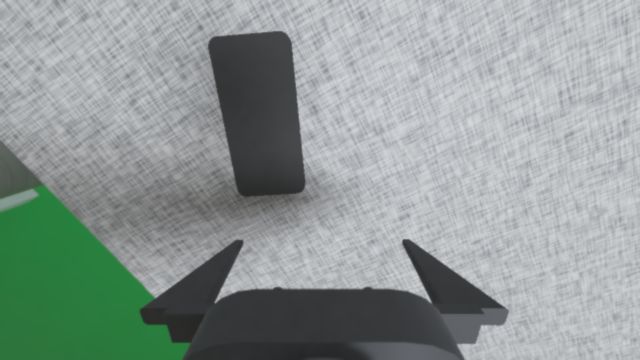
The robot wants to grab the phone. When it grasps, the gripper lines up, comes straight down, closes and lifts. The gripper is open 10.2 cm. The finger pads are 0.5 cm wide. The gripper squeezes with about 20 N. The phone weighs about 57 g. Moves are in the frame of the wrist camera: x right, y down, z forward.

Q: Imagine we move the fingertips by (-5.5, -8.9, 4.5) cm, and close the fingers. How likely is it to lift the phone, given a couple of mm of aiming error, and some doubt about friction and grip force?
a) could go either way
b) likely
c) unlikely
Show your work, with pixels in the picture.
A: Open fingertips: (194, 121) and (317, 120)
Their height above the table: 1.6 cm
Way in: clear.
Between the pads: nothing. They close 0.8 cm short of it.
Answer: c
